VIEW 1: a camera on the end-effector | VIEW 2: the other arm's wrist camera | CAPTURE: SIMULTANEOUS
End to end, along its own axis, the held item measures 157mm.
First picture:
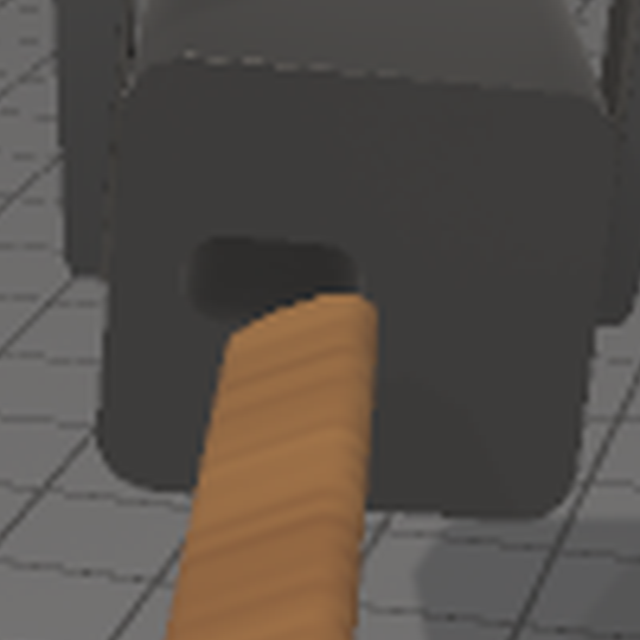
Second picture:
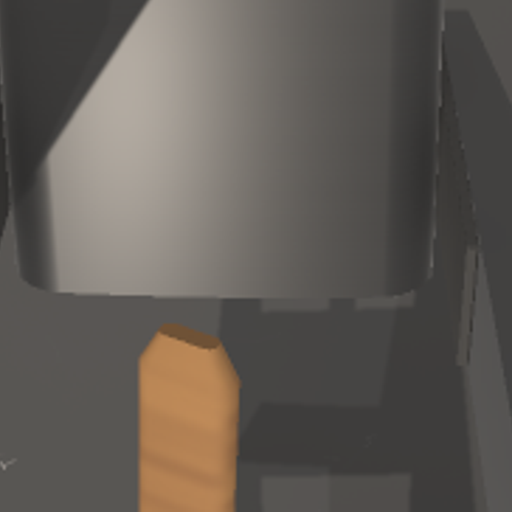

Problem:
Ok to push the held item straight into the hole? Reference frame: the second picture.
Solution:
Not yet. Swing the held item's rear end 3 degrees right, pivoting on its leading end. Twist it 26 degrees clockwise, as seen from its rear end. Shift the held item 1.7 mm left and 2.2 mm away from the camera. Then push it straight in.
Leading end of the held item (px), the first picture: x=304, y=319
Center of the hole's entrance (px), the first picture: x=273, y=283
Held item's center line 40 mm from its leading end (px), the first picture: x=270, y=554
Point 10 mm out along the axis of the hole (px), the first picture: x=272, y=330
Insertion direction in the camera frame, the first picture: [-0.03, -0.28, 0.96]
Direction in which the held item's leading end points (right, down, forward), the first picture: [0.02, -0.27, 0.96]
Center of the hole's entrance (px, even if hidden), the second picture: x=165, y=201
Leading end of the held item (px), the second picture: x=189, y=336
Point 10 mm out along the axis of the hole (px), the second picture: x=169, y=294
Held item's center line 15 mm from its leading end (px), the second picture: x=187, y=459
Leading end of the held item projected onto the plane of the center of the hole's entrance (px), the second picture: x=185, y=213
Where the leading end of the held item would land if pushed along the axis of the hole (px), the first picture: x=303, y=258

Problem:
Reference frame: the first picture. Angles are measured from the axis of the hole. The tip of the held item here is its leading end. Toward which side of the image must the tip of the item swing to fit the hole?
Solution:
Left
